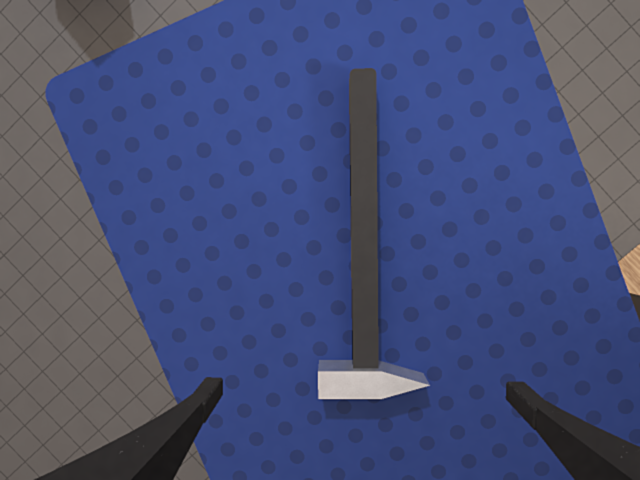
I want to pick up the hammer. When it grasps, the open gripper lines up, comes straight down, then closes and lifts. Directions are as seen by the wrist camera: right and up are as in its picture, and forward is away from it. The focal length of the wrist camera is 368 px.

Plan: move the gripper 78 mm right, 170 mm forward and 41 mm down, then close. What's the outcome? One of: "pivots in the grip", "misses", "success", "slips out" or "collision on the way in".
collision on the way in

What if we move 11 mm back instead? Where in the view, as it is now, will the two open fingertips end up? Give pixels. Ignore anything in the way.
(215, 398) and (521, 403)
